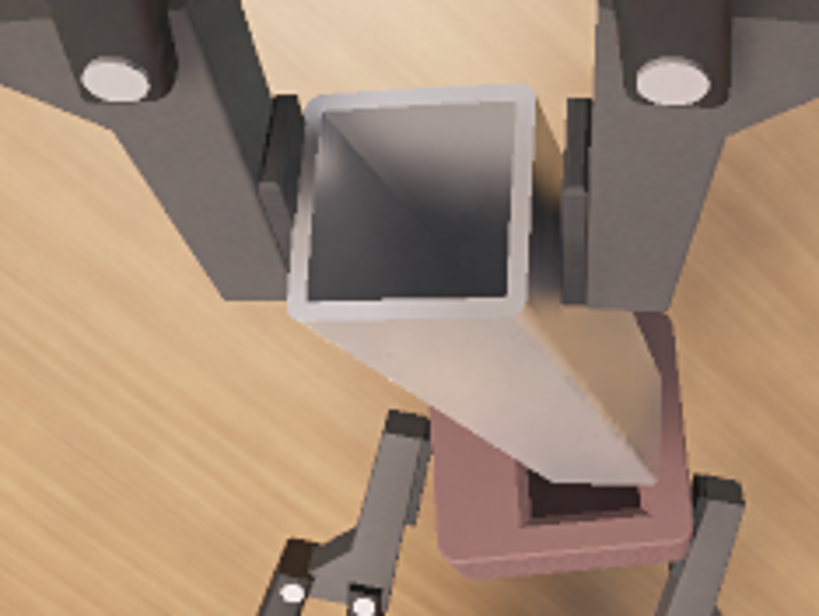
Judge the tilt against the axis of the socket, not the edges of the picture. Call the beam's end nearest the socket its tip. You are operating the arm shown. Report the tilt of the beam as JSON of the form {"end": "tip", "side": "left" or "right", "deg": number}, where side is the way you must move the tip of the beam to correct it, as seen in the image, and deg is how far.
{"end": "tip", "side": "left", "deg": 5}
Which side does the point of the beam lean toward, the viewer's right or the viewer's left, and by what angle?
The viewer's right, 5°
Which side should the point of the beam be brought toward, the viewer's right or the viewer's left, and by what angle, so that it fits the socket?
The viewer's left, 5°
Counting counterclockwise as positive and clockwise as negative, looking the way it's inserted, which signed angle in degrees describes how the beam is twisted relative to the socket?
-7°
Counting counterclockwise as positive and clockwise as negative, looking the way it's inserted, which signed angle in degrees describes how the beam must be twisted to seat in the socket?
7°
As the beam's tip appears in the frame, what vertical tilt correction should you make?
Tip tilted down
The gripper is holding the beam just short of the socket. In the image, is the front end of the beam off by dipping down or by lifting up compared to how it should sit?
up
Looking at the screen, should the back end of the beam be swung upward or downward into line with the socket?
upward
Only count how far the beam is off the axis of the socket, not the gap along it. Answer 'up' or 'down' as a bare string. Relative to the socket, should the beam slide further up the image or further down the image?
down
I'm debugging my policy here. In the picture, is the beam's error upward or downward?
Upward
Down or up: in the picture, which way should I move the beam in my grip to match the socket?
down
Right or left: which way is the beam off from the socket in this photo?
It's off to the right.
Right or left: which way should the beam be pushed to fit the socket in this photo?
It should be pushed to the left.
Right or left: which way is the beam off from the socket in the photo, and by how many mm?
Right, 5.0 mm
